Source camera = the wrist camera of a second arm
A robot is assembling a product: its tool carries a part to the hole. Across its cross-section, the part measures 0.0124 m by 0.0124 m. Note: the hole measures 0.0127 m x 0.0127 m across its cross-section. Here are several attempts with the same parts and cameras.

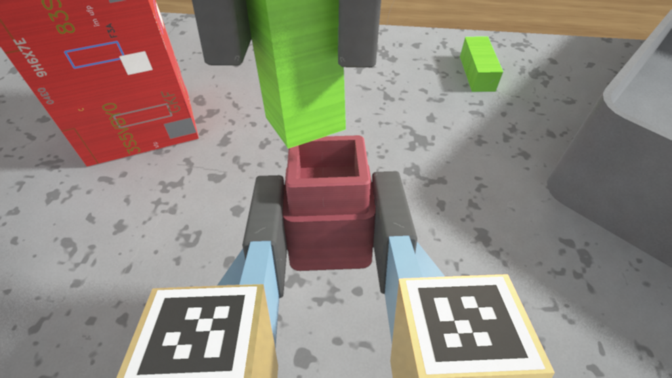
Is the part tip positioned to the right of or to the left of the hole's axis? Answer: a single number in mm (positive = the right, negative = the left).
-4.3

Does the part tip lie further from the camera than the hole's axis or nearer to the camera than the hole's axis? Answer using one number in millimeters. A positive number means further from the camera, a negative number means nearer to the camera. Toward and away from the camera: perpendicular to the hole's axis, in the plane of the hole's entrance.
1.9

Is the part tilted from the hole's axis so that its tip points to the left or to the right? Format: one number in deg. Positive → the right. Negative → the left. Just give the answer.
2

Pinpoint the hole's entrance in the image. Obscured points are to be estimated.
[327, 158]

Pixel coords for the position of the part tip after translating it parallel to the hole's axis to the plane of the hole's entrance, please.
[307, 153]

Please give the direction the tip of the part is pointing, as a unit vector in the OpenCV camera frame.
[0.04, 0.75, 0.66]

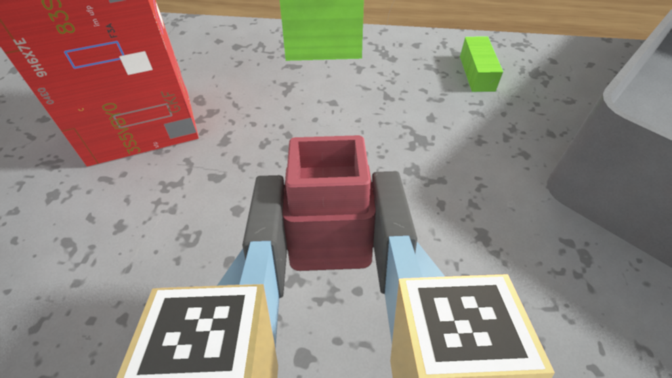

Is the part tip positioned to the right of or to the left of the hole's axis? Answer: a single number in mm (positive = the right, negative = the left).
0.0

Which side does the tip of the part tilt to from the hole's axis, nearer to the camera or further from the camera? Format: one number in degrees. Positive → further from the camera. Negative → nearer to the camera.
0

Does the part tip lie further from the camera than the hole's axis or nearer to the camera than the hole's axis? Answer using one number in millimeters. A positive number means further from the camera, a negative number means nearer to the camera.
0.0

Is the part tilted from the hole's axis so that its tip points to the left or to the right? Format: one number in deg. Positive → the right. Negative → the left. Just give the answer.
0

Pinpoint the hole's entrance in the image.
[327, 158]

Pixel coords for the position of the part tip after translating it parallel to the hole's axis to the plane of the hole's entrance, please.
[327, 158]

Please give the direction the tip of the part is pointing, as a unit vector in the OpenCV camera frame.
[0.01, 0.75, 0.66]

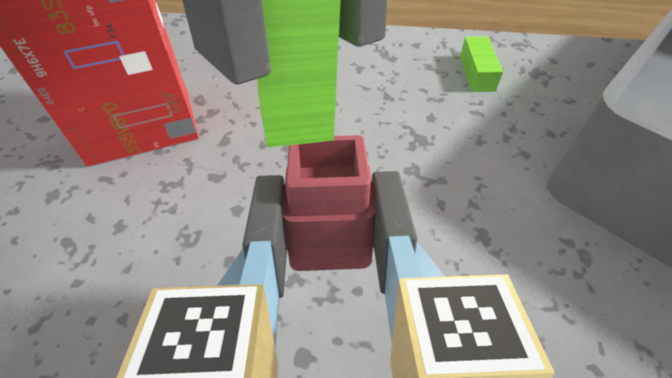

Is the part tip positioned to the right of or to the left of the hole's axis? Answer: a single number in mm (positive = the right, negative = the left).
-5.9

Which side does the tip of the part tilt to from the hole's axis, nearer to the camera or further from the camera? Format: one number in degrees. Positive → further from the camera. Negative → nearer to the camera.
3

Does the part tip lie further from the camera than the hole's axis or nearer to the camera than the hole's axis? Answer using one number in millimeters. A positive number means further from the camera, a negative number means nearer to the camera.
-1.6

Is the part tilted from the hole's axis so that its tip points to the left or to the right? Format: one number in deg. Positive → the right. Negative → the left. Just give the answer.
-3

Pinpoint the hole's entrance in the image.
[327, 158]

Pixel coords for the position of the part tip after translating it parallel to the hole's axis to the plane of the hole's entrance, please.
[299, 164]

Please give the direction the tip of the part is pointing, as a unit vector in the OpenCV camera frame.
[-0.04, 0.71, 0.70]

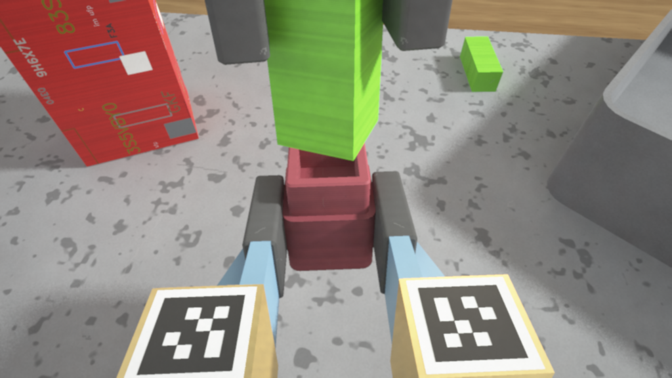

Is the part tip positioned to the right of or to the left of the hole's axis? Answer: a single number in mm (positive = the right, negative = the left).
0.6

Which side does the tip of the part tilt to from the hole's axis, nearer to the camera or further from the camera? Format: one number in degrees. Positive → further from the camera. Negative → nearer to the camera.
-3

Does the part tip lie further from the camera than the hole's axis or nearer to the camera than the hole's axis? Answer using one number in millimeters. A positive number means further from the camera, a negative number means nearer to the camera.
-14.4

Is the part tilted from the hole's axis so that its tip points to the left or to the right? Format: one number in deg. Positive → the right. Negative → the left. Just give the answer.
0

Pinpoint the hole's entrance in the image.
[327, 158]

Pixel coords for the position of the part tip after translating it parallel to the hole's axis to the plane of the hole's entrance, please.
[331, 205]

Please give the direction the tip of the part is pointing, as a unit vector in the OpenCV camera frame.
[0.01, 0.78, 0.63]
